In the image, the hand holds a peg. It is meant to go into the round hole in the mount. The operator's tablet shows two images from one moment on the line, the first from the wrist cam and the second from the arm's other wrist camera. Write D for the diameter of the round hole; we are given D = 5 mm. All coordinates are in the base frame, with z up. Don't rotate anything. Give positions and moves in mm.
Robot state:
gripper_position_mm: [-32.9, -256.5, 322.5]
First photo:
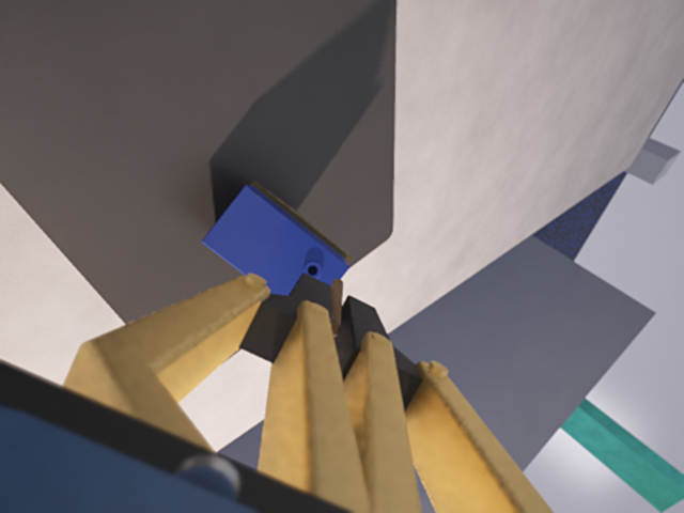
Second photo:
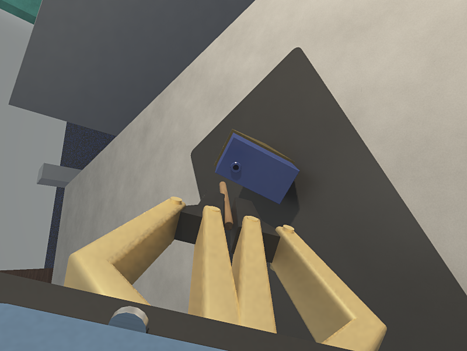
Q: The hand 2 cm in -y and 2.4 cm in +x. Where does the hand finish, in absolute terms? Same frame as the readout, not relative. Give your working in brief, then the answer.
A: Now at [-32.9, -256.5, 322.5]
Move by [24.0, -20.0, 0.0]
x: -32.9 + 24.0 = -8.9
y: -256.5 - 20.0 = -276.5
z: 322.5 + 0.0 = 322.5
=> [-8.9, -276.5, 322.5]
